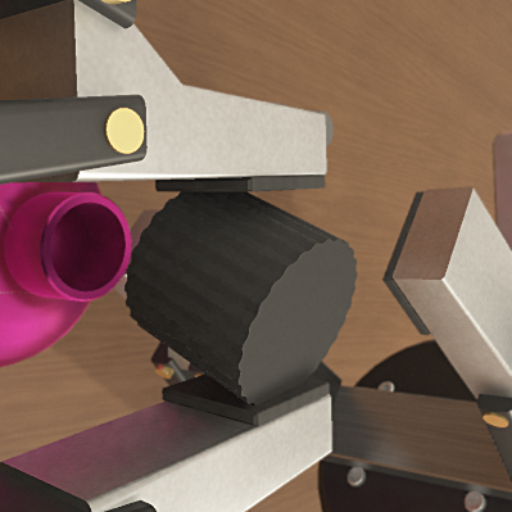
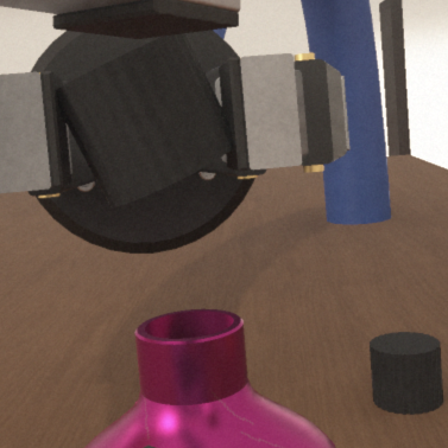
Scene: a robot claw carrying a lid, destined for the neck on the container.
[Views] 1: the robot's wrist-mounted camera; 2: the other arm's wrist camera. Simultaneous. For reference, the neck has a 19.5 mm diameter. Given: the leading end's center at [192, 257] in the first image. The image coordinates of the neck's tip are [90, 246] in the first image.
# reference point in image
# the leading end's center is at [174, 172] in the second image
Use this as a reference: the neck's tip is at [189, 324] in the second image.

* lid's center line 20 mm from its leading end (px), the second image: [123, 72]
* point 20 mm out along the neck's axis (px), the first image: [168, 252]
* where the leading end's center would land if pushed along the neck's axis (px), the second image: [187, 321]
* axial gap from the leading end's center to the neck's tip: 27 mm
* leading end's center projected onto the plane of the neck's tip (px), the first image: [80, 249]
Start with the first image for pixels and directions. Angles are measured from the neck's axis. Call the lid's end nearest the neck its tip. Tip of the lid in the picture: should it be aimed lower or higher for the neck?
lower
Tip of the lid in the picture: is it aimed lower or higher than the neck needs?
higher
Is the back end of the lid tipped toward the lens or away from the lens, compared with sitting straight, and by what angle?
Away from the lens, 5°
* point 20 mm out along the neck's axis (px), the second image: [179, 214]
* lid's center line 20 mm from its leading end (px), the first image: [291, 316]
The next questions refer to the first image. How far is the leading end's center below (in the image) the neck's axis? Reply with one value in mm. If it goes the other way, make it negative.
0
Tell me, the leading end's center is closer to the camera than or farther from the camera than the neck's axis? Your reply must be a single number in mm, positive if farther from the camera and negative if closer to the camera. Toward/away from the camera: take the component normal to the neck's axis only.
-2
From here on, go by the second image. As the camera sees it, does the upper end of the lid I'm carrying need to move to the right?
Yes
